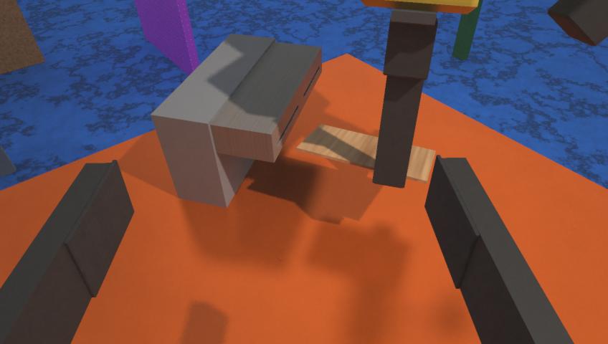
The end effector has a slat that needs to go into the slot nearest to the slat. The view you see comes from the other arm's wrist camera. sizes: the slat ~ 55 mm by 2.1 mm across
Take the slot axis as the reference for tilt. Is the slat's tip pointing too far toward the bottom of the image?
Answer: No

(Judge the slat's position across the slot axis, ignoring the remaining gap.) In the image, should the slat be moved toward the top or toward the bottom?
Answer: Top

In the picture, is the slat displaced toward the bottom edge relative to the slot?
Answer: Yes

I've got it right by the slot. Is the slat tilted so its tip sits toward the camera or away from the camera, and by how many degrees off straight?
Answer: Tip away from the camera, 4°

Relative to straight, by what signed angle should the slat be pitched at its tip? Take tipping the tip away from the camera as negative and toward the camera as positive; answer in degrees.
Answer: +4°

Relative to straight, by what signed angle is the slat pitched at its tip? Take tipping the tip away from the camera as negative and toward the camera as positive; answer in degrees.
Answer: -4°
